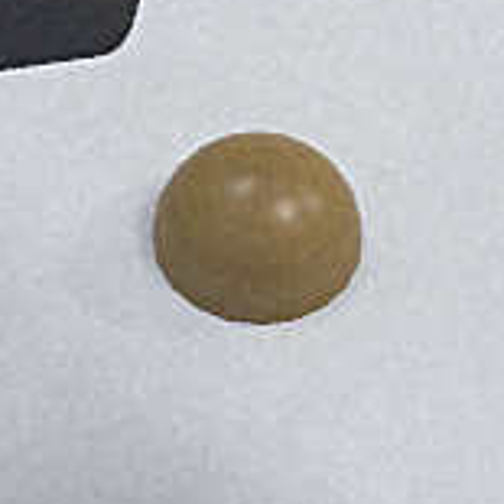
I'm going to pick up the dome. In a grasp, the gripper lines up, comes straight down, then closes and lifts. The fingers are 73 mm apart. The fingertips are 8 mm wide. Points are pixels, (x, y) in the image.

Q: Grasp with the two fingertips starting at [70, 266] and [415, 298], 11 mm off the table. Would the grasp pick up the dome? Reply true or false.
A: false
